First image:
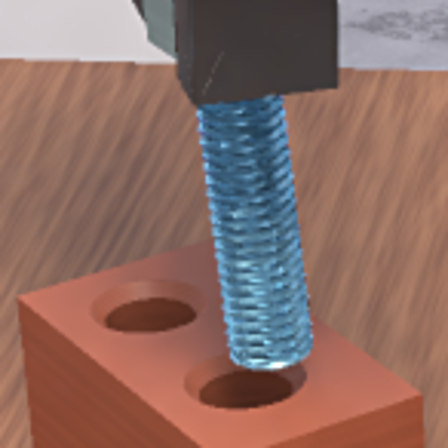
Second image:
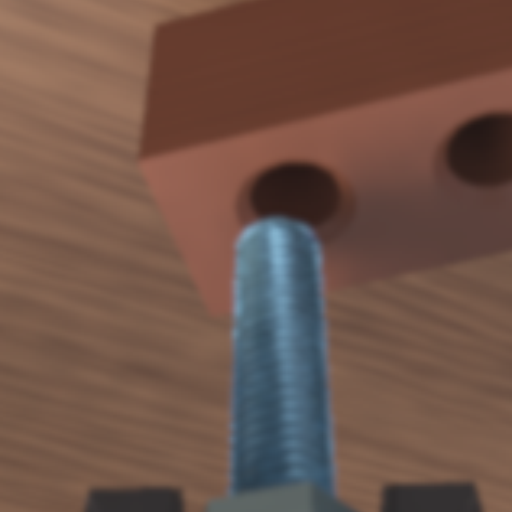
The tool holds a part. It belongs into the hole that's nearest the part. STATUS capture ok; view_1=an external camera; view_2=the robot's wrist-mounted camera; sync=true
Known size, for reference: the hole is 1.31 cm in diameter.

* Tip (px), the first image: [271, 351]
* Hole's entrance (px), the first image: [245, 379]
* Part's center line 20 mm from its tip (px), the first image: [255, 223]
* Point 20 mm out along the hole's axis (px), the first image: [235, 251]
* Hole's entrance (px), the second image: [295, 206]
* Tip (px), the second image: [278, 250]
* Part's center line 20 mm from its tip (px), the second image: [279, 353]
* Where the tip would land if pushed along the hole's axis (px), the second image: [277, 225]
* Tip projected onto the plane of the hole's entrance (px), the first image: [274, 383]
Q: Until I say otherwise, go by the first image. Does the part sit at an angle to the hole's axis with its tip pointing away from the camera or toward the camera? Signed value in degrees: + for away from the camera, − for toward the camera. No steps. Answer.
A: 1
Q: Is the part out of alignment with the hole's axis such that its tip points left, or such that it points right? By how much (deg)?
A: Right, 3 degrees
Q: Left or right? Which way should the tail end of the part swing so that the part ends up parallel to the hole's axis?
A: Right
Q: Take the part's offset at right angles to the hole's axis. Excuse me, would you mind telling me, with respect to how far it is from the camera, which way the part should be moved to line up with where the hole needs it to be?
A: Farther from the camera
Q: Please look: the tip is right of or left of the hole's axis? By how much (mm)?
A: Right, 3.9 mm
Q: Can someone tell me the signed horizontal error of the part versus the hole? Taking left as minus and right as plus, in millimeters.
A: +3.9 mm
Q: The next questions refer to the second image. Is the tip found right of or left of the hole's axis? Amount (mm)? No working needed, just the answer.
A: Left, 2.7 mm
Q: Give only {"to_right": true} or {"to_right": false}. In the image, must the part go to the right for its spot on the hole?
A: {"to_right": true}
